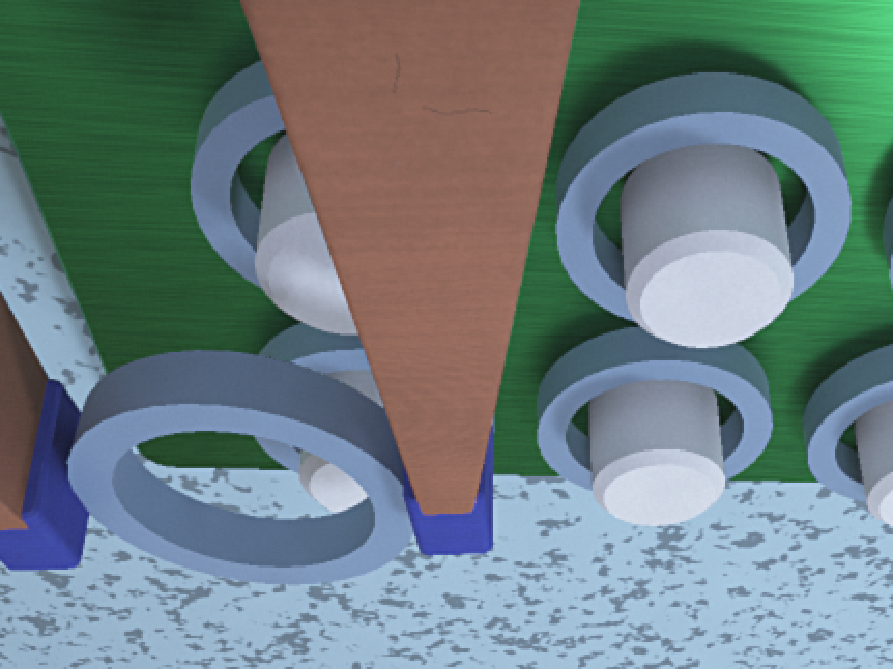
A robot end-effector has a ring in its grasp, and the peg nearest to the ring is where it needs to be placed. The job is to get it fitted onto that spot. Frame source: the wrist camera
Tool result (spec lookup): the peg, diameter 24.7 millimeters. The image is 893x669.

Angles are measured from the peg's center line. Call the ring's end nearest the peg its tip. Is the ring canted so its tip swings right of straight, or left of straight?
Right
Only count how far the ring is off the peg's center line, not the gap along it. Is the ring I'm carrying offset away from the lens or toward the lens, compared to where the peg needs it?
It's offset away from the lens.
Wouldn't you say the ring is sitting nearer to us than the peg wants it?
No
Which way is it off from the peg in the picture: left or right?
Left
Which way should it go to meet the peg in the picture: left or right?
Right
